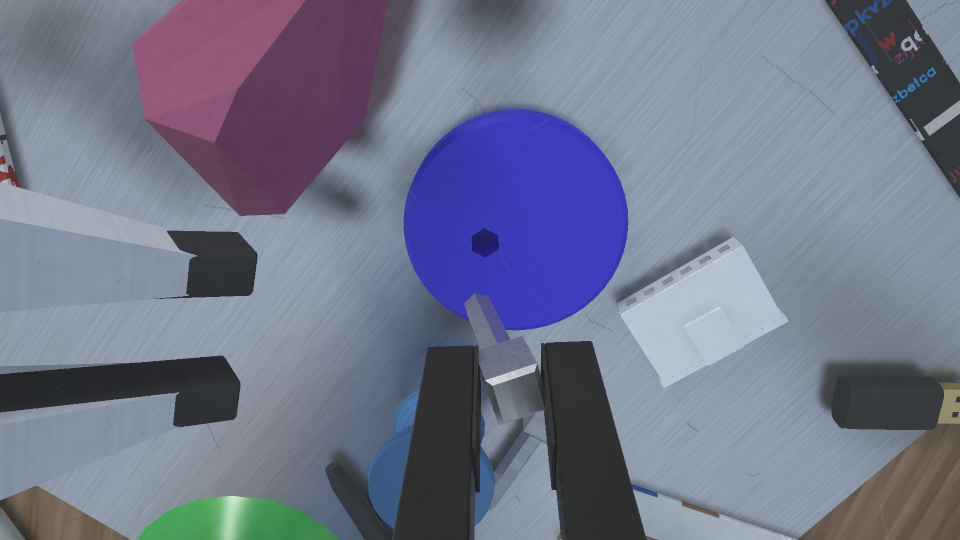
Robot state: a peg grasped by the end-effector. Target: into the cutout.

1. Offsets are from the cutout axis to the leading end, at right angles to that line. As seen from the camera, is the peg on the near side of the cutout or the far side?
far

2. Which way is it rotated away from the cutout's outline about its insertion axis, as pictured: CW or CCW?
CCW

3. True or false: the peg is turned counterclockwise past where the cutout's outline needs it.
True

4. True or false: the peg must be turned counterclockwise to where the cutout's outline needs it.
False

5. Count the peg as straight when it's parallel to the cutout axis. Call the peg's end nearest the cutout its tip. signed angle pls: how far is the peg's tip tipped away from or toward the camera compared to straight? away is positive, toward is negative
+2°

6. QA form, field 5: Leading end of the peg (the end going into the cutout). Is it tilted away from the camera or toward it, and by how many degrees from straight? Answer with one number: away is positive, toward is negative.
2°

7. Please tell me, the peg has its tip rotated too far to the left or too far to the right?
Too far to the left.

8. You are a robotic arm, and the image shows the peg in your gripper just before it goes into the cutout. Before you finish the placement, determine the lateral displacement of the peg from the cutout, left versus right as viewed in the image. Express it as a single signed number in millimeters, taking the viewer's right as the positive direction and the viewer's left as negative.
-0.9 mm
